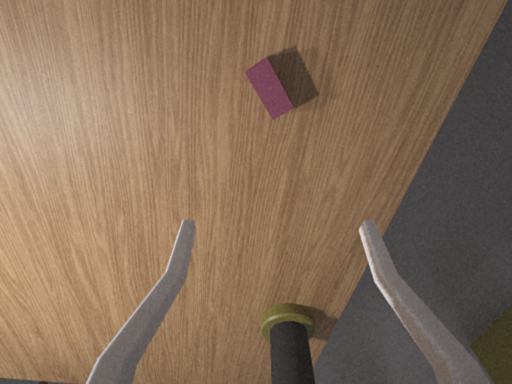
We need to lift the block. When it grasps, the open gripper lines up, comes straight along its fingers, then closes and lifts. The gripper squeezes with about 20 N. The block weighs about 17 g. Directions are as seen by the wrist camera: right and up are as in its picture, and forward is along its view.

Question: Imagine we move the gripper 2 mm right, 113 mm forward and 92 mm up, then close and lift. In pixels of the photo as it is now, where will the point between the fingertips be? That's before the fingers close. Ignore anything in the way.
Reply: [269, 112]

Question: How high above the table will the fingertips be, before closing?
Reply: 7 mm

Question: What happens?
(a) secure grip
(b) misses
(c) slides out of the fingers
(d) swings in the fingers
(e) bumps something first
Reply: c
